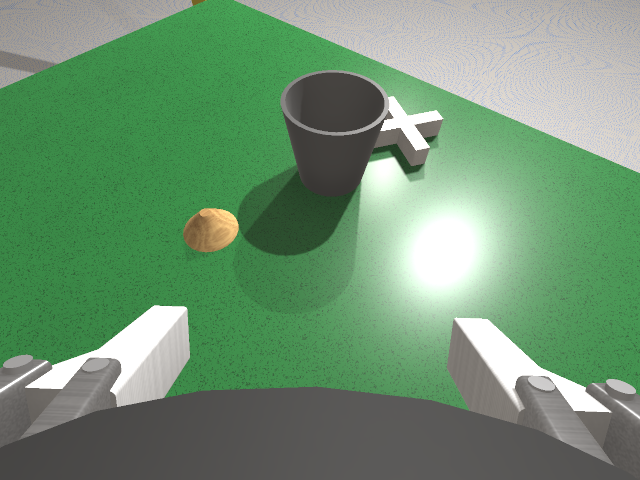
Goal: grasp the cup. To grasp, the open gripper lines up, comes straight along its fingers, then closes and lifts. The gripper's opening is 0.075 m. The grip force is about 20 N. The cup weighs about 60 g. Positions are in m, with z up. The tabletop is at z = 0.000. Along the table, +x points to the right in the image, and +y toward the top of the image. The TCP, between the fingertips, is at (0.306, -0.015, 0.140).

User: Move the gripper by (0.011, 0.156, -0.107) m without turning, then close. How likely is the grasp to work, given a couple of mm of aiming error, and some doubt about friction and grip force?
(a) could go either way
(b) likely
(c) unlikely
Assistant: c

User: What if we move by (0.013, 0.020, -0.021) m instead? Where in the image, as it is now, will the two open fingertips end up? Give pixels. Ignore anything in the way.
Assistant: (250, 302) and (456, 310)

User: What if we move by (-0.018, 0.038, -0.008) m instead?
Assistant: (166, 241) and (373, 249)

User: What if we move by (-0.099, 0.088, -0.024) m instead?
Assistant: (30, 171) and (188, 177)

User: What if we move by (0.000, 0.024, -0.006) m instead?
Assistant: (208, 271) and (430, 280)

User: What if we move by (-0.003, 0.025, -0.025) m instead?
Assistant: (212, 295) and (410, 303)

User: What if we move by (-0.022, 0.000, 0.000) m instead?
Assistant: (113, 332) and (374, 343)

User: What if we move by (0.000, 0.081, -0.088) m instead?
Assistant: (255, 259) and (379, 264)
